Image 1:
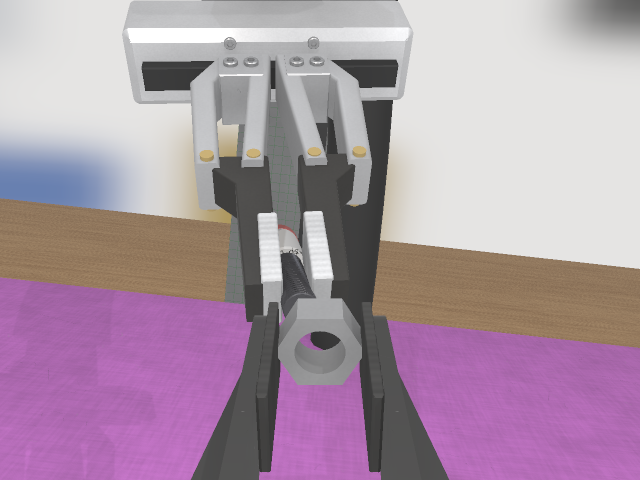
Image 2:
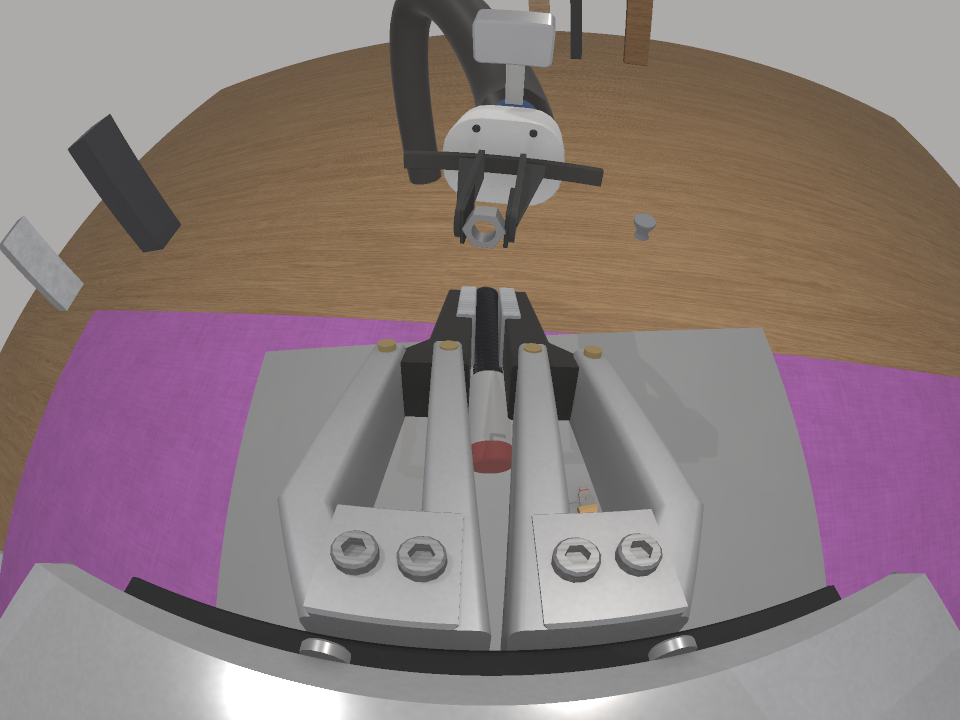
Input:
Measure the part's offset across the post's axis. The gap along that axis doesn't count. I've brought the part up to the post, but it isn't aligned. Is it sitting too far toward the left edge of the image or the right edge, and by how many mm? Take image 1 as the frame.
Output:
The right edge, 2.6 mm
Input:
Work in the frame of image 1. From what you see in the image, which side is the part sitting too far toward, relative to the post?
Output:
The right
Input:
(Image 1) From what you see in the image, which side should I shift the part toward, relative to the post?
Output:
The left
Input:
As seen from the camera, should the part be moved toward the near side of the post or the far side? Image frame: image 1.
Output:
far
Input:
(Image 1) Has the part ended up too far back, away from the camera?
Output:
No
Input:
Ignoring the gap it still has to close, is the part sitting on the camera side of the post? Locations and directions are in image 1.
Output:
Yes
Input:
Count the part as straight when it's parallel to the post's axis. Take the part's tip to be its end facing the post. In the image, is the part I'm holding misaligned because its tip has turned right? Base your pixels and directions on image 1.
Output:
Yes
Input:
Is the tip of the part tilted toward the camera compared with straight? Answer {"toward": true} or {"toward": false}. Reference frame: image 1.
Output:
{"toward": true}
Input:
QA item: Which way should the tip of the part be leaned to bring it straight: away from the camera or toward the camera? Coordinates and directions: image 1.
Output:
The tip should be leaned 6.0° away from the camera.
